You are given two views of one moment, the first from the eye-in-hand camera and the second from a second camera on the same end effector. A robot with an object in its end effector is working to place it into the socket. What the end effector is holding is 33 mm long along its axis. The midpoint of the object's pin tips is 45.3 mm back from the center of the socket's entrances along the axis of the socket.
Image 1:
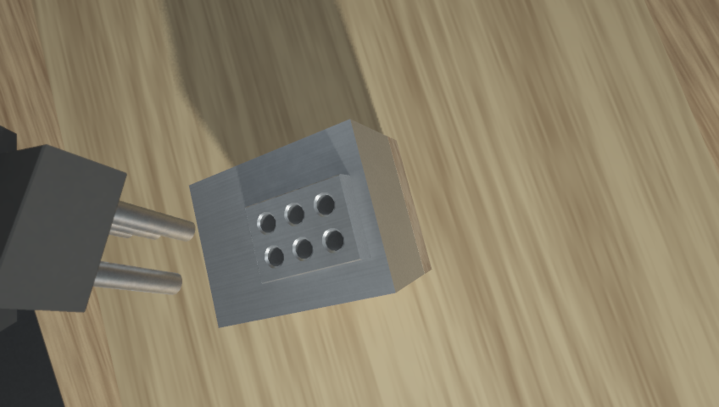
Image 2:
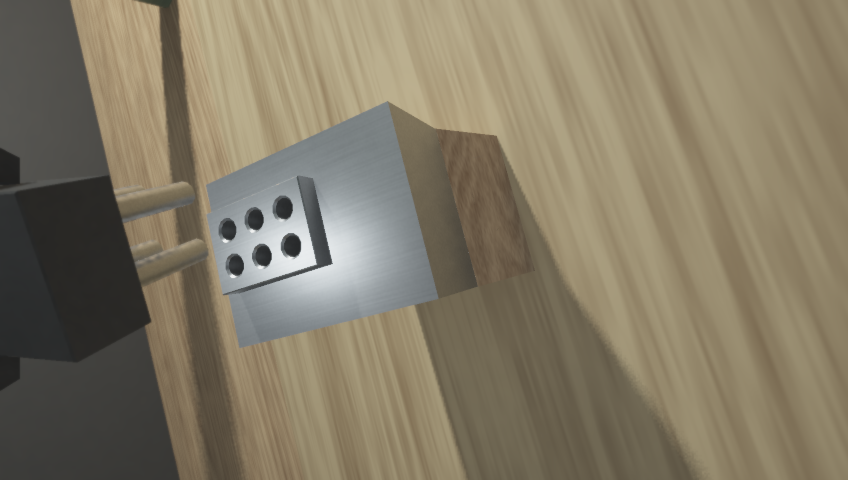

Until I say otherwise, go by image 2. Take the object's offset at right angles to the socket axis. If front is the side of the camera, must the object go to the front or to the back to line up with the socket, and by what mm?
To the back, 12.8 mm.

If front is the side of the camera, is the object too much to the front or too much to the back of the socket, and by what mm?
Too much to the front, 12.8 mm.

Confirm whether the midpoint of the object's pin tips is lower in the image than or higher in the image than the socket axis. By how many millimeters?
3.2 mm higher

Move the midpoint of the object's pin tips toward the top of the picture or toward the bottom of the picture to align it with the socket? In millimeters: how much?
3.2 mm down

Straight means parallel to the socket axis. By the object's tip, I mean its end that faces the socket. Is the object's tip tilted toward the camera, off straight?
No.

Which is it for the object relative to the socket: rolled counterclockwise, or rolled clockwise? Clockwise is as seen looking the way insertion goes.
clockwise

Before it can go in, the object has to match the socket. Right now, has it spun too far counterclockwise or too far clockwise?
clockwise

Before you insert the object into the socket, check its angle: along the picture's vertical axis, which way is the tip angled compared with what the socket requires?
Up

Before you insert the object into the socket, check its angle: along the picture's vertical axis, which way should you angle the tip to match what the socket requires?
Down
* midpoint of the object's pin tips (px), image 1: (150, 254)
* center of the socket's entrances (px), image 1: (298, 231)
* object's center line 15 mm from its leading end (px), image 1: (84, 241)
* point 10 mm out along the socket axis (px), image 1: (280, 233)
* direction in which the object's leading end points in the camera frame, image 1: [0.49, 0.29, 0.82]
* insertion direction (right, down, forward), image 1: [0.41, 0.00, 0.91]
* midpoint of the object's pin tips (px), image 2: (147, 223)
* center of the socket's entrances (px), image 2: (257, 238)
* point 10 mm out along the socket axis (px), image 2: (233, 237)
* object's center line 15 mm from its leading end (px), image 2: (79, 244)
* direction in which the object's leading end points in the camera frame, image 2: [0.29, -0.29, 0.91]
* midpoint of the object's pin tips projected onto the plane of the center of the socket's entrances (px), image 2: (290, 228)
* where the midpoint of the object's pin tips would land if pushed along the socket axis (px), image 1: (267, 238)

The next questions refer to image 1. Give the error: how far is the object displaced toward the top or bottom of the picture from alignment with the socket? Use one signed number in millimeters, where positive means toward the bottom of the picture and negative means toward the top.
+1.1 mm

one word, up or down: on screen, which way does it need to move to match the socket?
up
